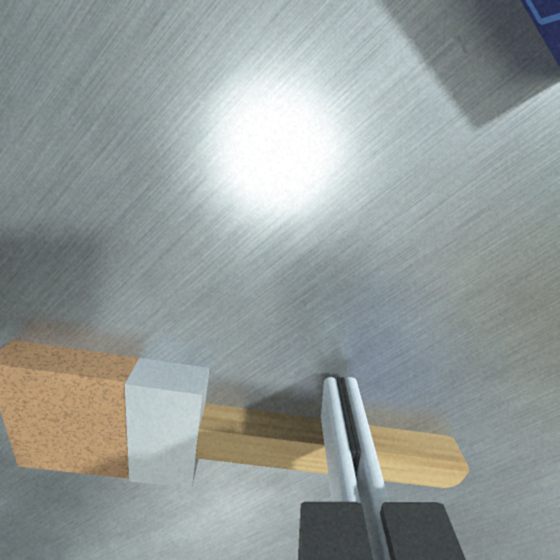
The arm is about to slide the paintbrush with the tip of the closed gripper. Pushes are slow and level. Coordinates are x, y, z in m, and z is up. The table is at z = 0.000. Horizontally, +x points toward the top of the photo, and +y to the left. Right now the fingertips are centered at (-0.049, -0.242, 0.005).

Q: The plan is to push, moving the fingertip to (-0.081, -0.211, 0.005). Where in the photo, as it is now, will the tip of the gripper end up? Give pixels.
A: (259, 451)

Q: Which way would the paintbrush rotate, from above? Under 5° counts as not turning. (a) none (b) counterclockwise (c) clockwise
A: c

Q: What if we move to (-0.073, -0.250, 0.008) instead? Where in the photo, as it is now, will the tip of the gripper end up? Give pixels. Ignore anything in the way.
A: (353, 445)

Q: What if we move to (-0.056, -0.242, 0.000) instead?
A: (334, 402)

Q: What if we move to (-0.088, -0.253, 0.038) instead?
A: (375, 553)
